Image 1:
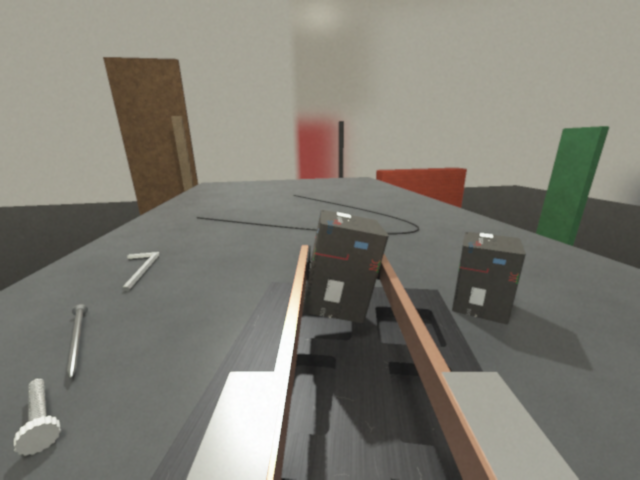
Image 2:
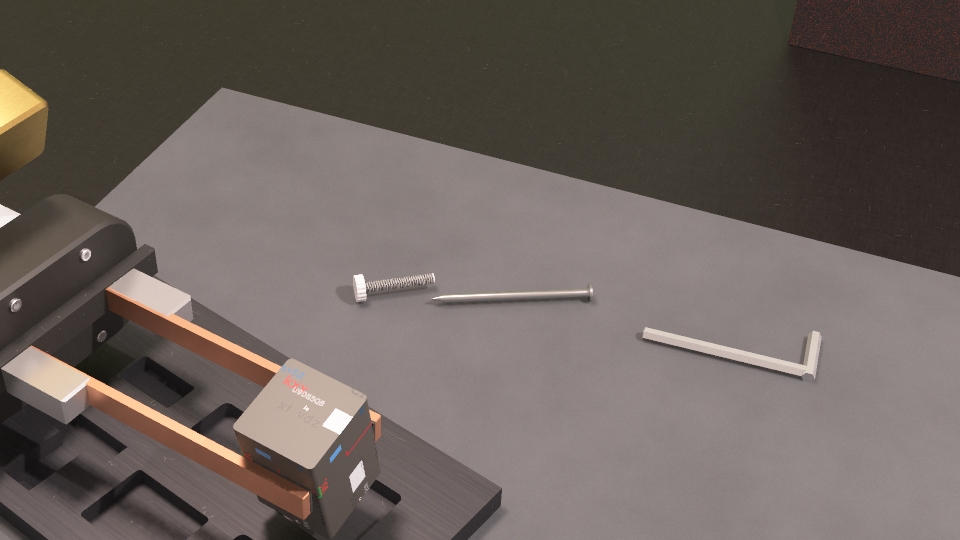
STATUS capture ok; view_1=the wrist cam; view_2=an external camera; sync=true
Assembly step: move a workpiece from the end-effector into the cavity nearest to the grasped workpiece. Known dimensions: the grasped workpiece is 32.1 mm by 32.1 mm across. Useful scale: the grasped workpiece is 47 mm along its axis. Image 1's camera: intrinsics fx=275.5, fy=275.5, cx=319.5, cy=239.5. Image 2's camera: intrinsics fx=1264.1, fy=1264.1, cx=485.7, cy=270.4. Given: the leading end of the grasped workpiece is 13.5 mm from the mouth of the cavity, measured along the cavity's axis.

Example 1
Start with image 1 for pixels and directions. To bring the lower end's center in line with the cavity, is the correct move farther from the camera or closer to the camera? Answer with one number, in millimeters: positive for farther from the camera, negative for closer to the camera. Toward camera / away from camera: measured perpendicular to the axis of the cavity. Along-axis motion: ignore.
3.1

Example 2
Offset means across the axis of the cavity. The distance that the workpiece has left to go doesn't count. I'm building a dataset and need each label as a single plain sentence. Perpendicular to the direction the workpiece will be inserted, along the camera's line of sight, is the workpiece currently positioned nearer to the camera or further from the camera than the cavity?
It is positioned nearer to the camera.

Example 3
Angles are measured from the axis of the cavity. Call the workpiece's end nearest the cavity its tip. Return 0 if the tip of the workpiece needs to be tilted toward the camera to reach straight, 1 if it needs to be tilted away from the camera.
1

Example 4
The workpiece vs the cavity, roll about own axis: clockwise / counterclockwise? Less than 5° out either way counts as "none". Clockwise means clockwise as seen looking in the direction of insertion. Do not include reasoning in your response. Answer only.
Counterclockwise

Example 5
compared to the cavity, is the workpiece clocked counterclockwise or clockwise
counterclockwise

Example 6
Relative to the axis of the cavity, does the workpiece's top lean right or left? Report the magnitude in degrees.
Right, 12°

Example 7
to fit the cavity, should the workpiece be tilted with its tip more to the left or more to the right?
right

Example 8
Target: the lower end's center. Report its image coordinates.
[332, 301]

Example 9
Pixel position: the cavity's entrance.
[322, 319]

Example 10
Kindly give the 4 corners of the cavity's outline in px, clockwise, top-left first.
[299, 301], [352, 304], [351, 340], [287, 336]

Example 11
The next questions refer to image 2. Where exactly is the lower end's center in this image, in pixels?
[319, 484]

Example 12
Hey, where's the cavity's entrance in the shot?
[338, 502]

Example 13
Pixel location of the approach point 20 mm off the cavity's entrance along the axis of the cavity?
[336, 465]

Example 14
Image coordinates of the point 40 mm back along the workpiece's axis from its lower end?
[303, 423]

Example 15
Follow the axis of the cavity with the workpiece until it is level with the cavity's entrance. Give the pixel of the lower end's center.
[321, 509]

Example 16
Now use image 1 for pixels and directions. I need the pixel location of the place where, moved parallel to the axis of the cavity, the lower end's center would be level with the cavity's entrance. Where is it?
[332, 322]
